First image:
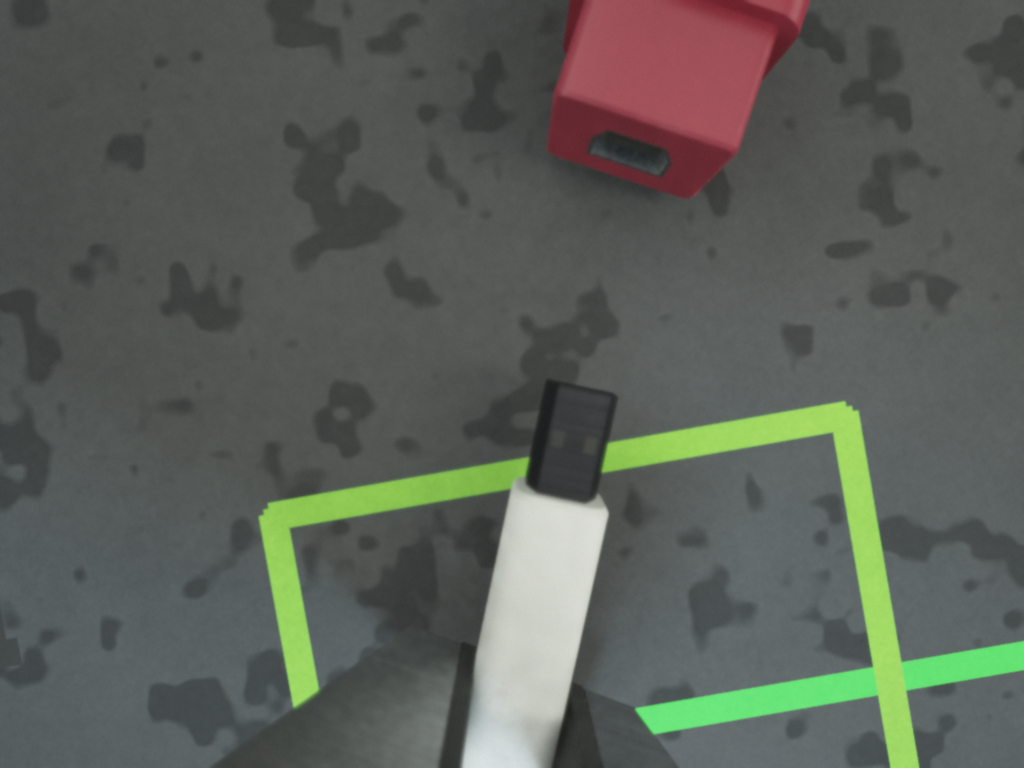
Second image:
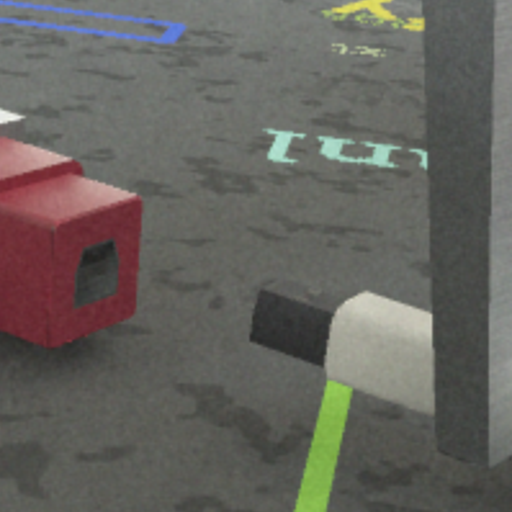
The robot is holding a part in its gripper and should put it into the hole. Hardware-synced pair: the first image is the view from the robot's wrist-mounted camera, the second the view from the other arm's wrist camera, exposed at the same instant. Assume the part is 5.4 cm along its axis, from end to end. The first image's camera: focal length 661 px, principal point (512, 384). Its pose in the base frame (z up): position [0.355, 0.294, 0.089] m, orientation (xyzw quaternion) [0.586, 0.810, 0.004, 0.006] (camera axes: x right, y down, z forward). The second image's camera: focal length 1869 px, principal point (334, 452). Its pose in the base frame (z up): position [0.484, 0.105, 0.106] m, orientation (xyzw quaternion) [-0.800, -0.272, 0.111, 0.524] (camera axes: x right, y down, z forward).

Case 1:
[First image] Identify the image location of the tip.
(582, 387)
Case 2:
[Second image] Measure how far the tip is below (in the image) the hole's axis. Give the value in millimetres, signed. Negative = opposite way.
-3.2
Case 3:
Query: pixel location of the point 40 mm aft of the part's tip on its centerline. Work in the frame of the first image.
(508, 727)
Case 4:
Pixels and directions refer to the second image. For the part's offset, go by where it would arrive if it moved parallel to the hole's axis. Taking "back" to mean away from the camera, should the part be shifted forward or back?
forward
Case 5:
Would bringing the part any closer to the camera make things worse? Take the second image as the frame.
No
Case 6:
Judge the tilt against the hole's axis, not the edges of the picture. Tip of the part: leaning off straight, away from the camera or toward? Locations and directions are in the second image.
Toward
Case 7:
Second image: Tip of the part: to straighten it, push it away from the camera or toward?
Away
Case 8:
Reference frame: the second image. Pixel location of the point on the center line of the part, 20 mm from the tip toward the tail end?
(398, 353)
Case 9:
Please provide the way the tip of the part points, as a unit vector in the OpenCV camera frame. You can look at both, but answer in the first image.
[0.21, -0.98, -0.06]
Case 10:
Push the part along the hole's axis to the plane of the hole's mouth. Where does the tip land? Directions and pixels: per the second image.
(111, 253)
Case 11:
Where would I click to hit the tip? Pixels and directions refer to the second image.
(266, 307)
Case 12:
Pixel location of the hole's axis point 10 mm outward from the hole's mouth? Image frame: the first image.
(602, 236)
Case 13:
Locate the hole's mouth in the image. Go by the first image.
(630, 152)
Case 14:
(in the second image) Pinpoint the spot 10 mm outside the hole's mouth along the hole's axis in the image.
(152, 292)
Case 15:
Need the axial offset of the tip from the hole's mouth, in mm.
27.0 mm
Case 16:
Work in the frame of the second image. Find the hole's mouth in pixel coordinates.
(96, 272)
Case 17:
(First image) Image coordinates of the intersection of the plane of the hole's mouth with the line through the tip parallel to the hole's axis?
(659, 155)
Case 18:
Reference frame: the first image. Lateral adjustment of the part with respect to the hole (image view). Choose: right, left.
Left
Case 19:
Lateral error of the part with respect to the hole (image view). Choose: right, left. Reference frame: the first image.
Right
